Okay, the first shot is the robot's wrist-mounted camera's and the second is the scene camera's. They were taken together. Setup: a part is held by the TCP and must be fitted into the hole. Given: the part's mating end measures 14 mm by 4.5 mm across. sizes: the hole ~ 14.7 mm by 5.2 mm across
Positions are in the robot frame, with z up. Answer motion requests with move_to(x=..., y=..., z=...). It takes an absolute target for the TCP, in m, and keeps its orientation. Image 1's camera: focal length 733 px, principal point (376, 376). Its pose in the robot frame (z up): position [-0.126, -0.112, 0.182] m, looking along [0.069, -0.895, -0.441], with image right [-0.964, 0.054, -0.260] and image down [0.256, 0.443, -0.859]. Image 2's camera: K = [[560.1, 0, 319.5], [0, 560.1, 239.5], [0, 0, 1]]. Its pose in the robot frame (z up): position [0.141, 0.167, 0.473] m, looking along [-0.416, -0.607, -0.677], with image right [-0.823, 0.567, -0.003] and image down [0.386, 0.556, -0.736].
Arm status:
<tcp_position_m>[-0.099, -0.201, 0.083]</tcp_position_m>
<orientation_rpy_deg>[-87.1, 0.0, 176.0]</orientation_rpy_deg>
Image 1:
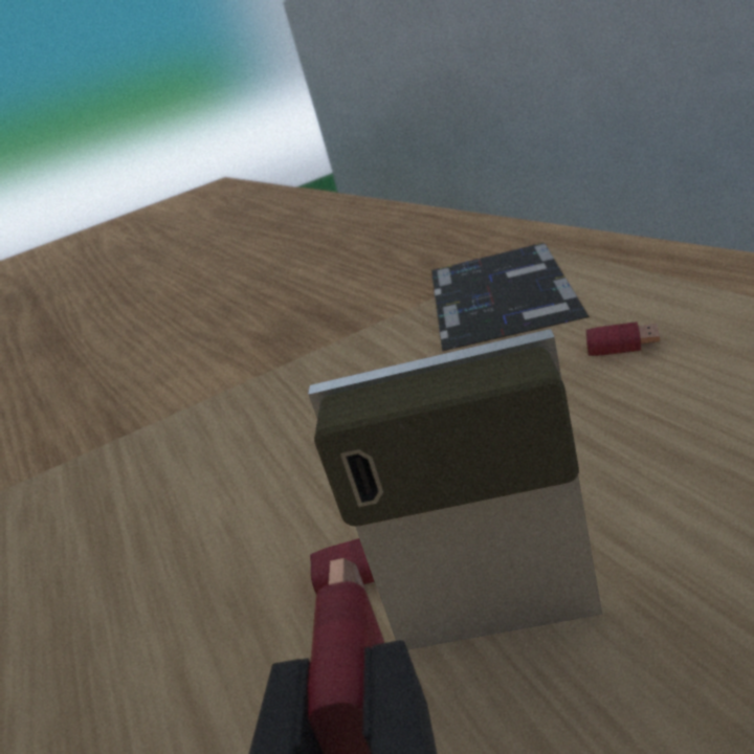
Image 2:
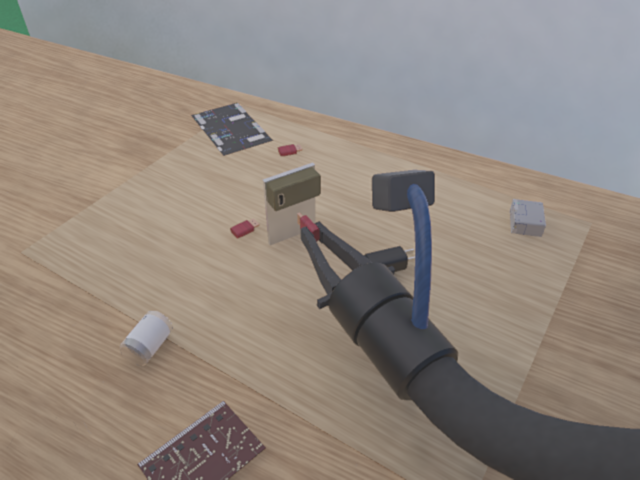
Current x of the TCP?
-0.099
